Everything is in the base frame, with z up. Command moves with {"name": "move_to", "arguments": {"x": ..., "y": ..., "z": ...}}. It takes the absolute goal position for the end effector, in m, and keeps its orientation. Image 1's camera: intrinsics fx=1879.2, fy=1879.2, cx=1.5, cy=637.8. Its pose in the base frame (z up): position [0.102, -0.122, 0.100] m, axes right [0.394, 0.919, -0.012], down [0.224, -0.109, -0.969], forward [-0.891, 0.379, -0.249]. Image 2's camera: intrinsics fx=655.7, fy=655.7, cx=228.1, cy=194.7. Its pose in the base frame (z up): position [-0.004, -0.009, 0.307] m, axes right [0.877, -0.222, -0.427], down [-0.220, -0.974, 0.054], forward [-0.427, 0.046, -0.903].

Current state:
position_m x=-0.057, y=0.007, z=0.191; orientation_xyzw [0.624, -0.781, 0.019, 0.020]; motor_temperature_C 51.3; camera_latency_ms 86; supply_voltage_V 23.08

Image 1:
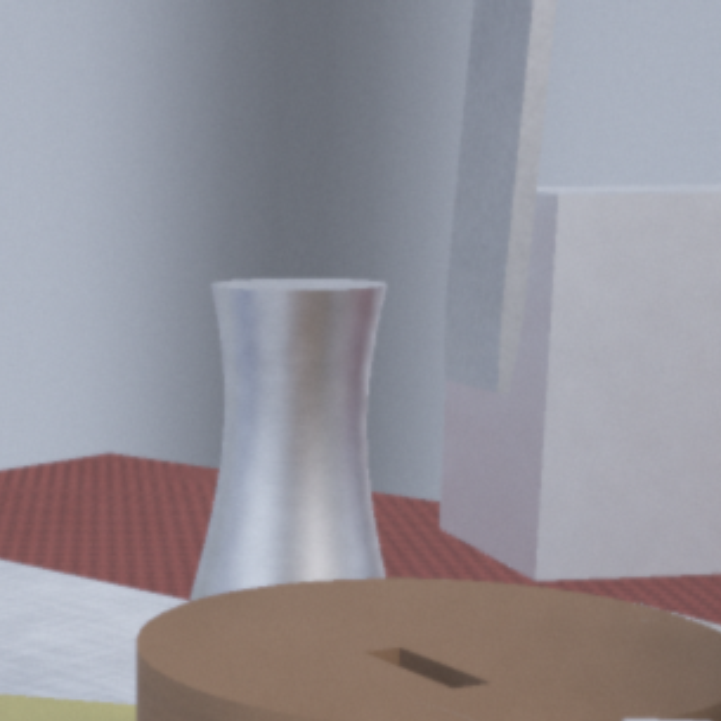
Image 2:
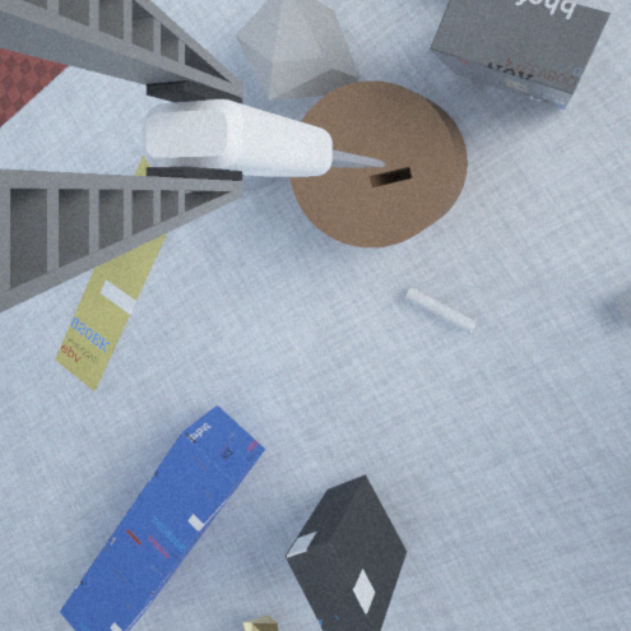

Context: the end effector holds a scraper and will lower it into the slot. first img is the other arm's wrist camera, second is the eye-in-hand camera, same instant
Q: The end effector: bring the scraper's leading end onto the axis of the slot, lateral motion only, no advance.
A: {"name": "move_to", "arguments": {"x": -0.056, "y": 0.001, "z": 0.191}}

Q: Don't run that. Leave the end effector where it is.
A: {"name": "move_to", "arguments": {"x": -0.057, "y": 0.007, "z": 0.191}}
